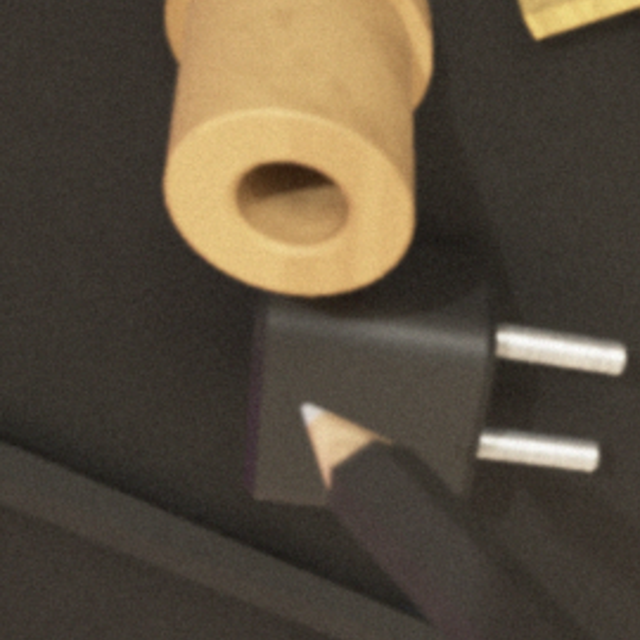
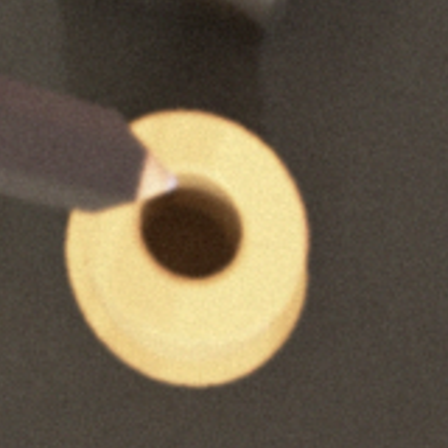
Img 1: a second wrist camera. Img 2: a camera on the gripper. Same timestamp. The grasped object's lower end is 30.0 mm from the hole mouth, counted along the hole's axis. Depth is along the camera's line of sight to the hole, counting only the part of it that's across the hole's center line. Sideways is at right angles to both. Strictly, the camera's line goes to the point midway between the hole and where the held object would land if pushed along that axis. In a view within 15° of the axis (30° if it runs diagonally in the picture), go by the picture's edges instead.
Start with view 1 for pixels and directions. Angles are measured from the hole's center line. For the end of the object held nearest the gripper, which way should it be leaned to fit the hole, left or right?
left
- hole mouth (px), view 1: [292, 209]
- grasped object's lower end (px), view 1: [306, 408]
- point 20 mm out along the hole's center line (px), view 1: [284, 338]
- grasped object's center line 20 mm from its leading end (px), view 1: [419, 530]
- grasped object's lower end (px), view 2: [172, 181]
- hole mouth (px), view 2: [190, 224]
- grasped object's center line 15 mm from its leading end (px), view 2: [85, 157]
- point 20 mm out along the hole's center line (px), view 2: [195, 199]
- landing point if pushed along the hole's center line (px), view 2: [168, 221]
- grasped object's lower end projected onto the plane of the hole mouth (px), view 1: [316, 208]
